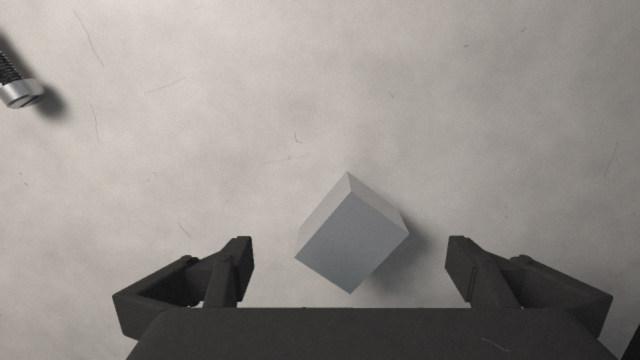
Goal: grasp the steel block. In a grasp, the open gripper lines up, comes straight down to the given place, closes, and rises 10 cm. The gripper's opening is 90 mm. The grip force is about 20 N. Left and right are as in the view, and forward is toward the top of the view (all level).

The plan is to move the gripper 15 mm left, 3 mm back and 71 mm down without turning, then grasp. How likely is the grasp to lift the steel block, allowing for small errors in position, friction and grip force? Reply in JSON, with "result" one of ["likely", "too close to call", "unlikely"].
{"result": "unlikely"}

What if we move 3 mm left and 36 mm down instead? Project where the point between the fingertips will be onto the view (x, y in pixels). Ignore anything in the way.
(339, 218)

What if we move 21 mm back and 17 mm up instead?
(350, 314)
